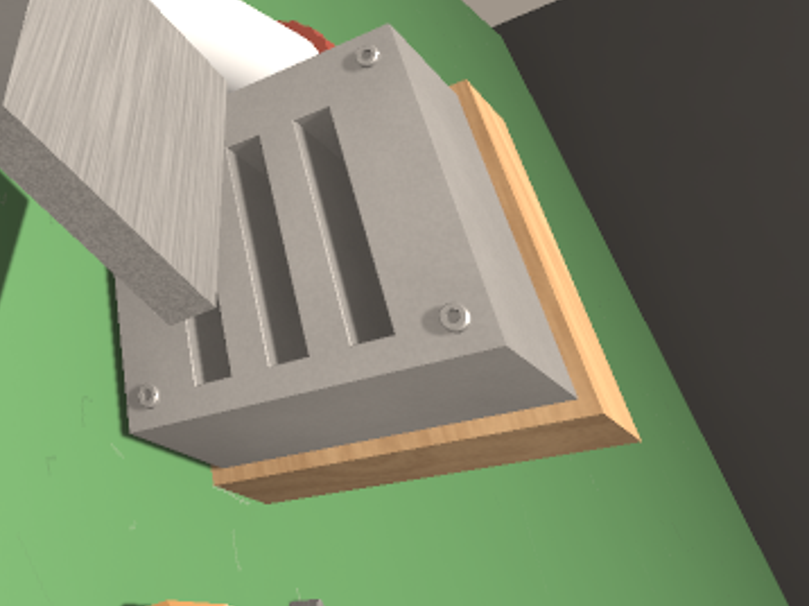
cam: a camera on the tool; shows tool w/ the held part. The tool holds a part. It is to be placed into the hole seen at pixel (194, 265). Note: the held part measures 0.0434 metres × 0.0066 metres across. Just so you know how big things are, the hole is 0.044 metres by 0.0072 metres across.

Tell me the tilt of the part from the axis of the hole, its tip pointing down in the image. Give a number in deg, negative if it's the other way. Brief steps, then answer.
Tip at (203, 189)
30 mm back along its center line: (53, 40)
If it were straight, that would be at (63, 96)
The difference has a component of 47.1 px up in the image
At about 8.11 px/mm, that's 47.1 / 8.11 = 5.8 mm
Its rear end leans asin(5.8 / 30) = 11° that way, so its tip points down in the image
So: +11

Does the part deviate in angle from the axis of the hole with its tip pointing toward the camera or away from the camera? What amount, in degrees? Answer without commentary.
19 degrees toward

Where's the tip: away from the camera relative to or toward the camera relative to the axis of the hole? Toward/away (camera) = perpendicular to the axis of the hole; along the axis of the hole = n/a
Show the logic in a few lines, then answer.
Tip at (203, 189), hole at (194, 265)
Gap along the axis ≈ 50.6 mm
Pushed straight in, it lands at (370, 301)
Its miss has a component of 169.0 px toward the camera
Scale that way ≈ 5.09 px/mm
Offset = 169.0 / 5.09 = 33.2 mm
So: toward

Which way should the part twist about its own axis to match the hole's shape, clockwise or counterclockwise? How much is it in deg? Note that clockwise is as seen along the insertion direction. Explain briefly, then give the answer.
Across its tip, its midline runs from (183, 198) to (223, 179)
Matched to the hole, that would run from (183, 198) to (223, 180)
So it's rolled about 1° counterclockwise
So: 1 degree clockwise
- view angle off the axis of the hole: 37 degrees
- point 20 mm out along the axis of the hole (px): (134, 229)
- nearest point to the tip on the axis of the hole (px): (25, 166)
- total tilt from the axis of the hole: 22 degrees
